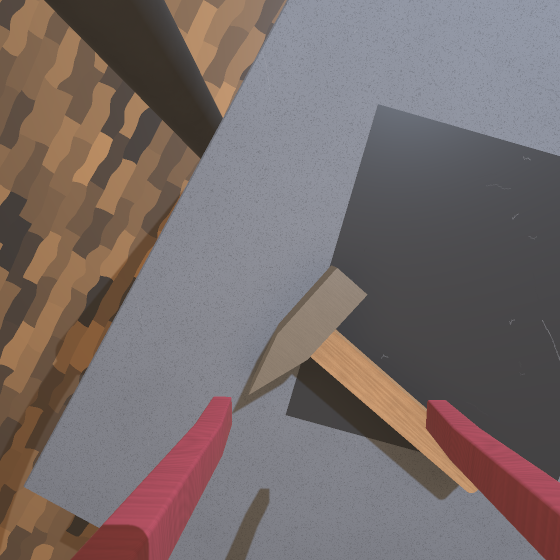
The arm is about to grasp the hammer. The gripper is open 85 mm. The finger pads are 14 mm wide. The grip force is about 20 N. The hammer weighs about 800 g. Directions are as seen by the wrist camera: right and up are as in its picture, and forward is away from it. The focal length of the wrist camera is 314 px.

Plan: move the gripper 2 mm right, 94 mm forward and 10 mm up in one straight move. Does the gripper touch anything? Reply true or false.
false
